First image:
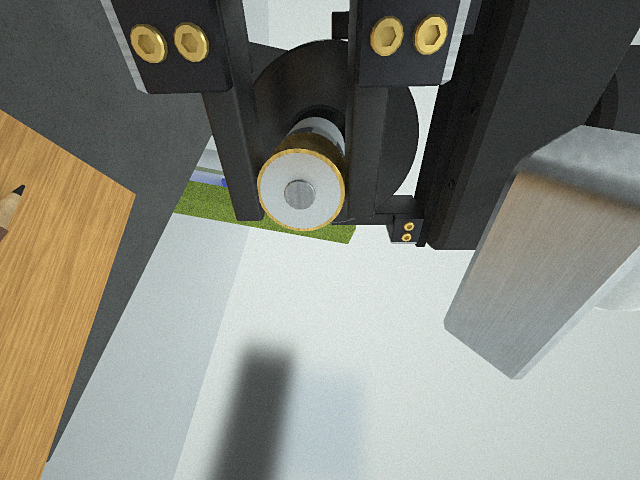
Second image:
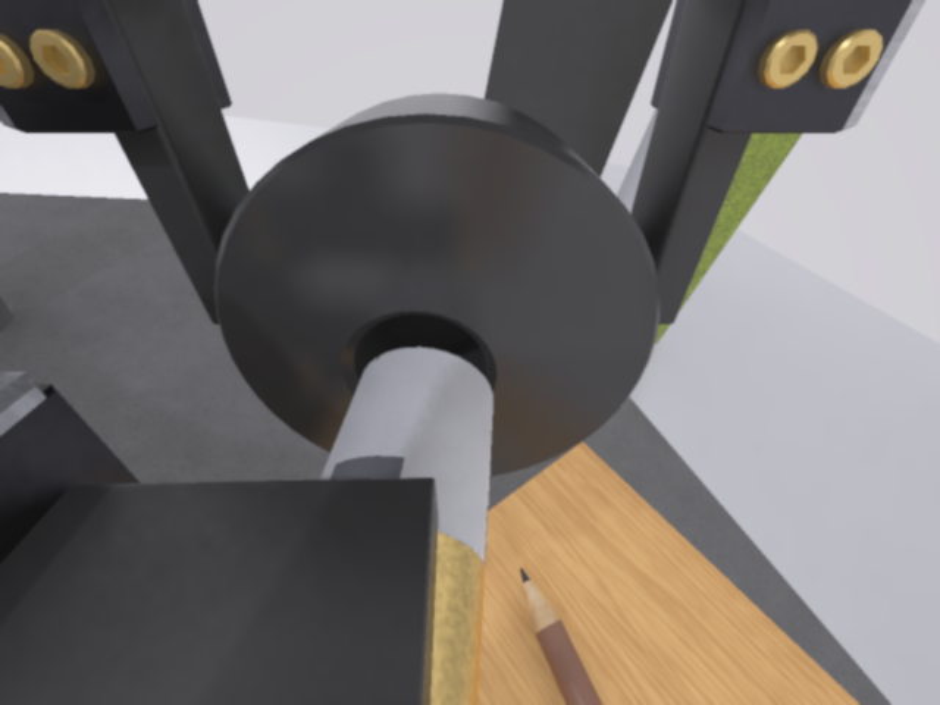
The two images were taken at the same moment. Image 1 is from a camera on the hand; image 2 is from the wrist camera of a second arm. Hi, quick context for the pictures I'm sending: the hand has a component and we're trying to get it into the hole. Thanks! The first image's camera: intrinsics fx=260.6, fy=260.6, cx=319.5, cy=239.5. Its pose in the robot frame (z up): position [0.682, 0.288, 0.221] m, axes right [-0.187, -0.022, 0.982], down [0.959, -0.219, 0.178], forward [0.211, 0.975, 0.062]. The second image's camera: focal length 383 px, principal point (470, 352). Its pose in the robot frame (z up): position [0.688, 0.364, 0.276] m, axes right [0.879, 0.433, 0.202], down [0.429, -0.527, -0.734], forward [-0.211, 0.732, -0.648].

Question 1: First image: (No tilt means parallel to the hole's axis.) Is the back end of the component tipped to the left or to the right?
left
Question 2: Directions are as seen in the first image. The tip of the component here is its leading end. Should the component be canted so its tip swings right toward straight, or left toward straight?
Left
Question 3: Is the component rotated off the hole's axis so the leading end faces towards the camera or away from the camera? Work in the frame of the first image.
away
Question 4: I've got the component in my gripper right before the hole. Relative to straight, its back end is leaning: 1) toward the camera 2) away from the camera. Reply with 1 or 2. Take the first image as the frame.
1
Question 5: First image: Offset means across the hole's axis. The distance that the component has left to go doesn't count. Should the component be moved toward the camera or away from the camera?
toward the camera
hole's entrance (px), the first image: (320, 142)
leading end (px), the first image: (315, 148)
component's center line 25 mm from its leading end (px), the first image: (309, 166)
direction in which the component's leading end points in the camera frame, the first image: [0.08, -0.55, 0.83]
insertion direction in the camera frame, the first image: [0.01, -0.62, 0.78]
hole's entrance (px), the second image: (419, 376)
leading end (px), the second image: (427, 395)
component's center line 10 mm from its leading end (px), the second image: (417, 438)
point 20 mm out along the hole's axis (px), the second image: (406, 460)
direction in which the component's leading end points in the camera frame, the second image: [0.08, -0.67, 0.74]
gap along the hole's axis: 3.5 mm
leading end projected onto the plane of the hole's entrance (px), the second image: (428, 383)
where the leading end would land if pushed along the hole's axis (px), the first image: (315, 145)
